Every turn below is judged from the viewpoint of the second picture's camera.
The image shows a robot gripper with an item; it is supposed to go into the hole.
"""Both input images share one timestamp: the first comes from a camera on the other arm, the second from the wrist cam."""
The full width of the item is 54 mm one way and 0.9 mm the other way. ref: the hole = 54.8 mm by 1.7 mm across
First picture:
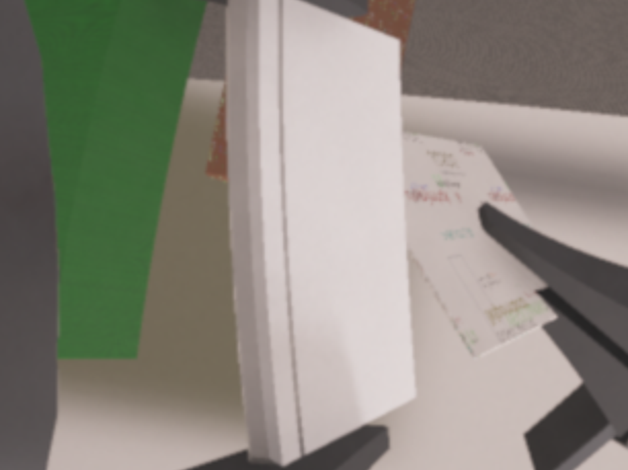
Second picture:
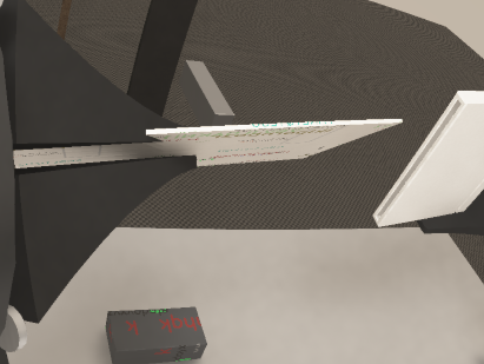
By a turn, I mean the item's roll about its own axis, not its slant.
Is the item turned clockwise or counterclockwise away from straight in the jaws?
counterclockwise

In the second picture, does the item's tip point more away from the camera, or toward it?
away

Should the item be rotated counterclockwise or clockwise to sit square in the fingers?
clockwise

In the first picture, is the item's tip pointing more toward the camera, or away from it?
toward
